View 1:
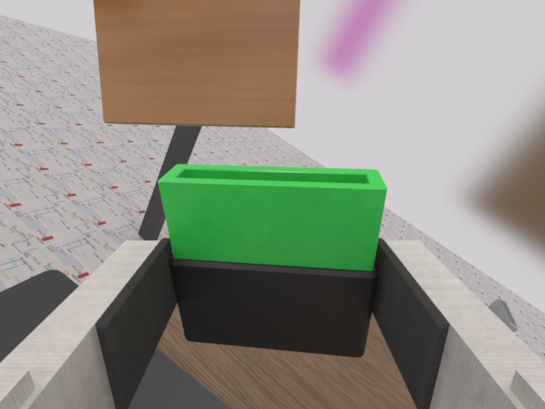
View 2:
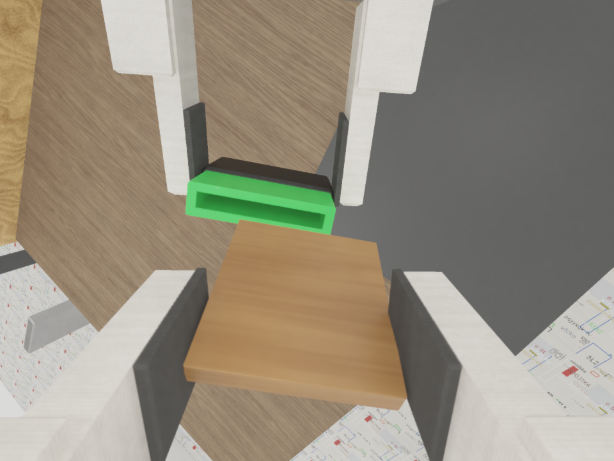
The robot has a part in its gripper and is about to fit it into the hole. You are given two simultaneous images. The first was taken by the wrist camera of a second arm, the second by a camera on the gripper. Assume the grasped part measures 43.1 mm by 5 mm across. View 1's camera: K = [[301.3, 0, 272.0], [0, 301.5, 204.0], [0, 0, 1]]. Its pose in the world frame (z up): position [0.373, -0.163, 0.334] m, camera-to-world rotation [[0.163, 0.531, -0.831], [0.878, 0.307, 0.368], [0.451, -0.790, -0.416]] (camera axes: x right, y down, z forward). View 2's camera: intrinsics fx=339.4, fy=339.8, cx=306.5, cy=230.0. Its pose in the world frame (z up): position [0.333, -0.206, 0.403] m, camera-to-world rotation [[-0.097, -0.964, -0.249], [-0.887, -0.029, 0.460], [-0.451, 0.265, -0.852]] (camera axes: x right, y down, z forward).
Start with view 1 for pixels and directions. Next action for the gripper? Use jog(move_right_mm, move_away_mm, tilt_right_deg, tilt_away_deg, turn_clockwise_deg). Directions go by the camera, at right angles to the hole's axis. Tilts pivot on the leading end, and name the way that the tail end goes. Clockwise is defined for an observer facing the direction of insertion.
jog(15.2, -6.5, -5, -15, 1)
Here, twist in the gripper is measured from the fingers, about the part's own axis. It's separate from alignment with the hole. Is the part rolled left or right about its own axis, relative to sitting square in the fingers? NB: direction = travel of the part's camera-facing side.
left
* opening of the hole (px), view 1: (270, 175)
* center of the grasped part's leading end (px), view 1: (199, 125)
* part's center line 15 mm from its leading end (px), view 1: (198, 54)
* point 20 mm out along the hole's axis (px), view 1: (268, 82)
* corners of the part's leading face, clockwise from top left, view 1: (103, 122), (294, 127), (295, 128), (117, 124)
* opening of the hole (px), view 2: (260, 211)
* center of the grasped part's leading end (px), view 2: (307, 237)
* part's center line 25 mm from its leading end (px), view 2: (302, 294)
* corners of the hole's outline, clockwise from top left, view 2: (196, 191), (325, 214), (322, 229), (195, 207)
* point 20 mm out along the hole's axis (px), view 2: (252, 230)
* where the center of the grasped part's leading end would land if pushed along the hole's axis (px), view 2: (306, 226)
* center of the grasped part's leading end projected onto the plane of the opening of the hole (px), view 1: (205, 169)
